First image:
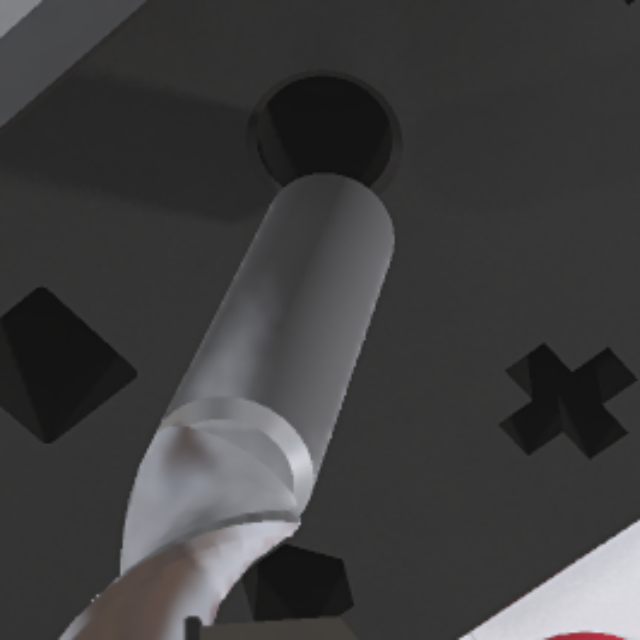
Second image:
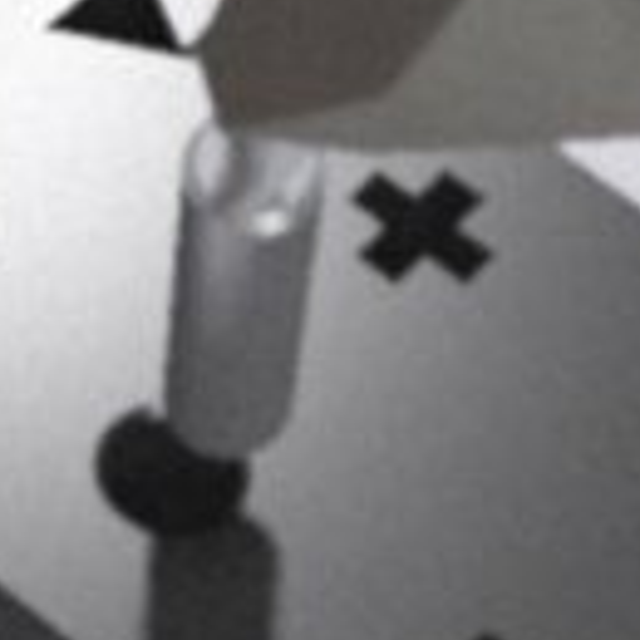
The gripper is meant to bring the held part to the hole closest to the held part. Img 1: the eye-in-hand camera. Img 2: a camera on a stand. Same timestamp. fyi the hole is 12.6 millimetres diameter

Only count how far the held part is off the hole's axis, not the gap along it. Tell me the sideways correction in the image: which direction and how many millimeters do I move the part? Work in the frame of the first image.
Left, 1.0 mm
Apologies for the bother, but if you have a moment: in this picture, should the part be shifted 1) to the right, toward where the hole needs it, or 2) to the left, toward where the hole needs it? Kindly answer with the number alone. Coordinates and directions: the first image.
2
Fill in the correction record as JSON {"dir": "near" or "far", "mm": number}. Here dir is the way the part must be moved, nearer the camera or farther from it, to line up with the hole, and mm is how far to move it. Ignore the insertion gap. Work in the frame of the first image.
{"dir": "near", "mm": 4.0}
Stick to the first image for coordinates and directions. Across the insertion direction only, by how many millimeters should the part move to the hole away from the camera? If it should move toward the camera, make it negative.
-4.0 mm
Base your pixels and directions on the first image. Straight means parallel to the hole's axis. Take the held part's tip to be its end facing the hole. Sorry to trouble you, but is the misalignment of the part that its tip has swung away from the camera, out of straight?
Yes
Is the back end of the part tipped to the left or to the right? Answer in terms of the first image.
left
